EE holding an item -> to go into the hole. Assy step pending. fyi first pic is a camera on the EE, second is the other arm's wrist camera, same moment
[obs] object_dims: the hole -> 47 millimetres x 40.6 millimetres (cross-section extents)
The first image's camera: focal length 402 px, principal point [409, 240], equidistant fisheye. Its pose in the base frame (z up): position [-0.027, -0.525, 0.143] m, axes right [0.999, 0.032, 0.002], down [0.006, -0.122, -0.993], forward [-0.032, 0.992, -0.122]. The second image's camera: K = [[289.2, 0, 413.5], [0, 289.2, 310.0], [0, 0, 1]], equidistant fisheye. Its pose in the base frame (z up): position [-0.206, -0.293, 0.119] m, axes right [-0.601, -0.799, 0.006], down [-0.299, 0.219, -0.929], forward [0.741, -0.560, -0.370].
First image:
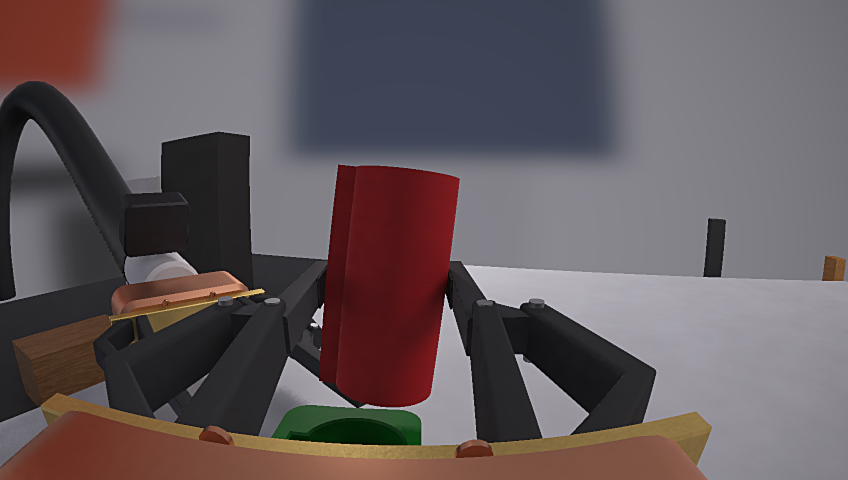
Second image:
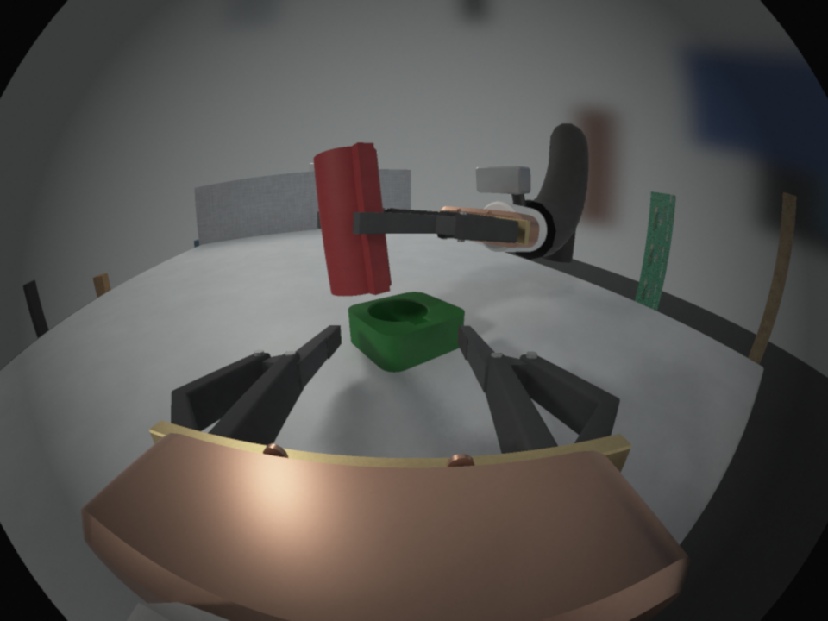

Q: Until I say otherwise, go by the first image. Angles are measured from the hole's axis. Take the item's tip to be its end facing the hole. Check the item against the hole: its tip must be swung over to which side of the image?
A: Right
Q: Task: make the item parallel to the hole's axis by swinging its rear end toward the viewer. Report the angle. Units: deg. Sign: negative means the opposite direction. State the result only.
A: 2
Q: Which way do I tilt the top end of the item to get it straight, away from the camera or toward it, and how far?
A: Toward the camera, 2 degrees
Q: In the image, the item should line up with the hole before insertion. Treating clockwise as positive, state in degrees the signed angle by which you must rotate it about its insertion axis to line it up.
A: +2°
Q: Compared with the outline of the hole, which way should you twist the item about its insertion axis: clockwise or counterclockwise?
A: Twist it clockwise.
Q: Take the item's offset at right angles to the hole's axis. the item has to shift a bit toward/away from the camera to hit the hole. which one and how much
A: toward, 20.4 mm
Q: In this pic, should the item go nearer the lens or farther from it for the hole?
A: Nearer
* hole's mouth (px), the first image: [352, 445]
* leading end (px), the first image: [383, 384]
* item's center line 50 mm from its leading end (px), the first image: [396, 268]
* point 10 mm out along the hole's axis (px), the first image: [351, 425]
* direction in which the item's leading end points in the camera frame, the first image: [-0.12, 0.99, 0.08]
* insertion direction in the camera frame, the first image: [0.00, 0.99, 0.12]
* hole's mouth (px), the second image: [398, 309]
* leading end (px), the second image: [361, 287]
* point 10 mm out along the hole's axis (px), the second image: [398, 295]
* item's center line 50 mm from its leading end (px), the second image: [351, 211]
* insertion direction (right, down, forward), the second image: [-0.01, 0.93, 0.37]
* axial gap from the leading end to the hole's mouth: 1.68 cm
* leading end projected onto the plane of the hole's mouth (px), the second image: [362, 311]
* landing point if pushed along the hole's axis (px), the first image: [384, 417]
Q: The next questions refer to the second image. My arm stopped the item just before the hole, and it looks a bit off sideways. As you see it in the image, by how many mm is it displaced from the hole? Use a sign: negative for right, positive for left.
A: +24.4 mm
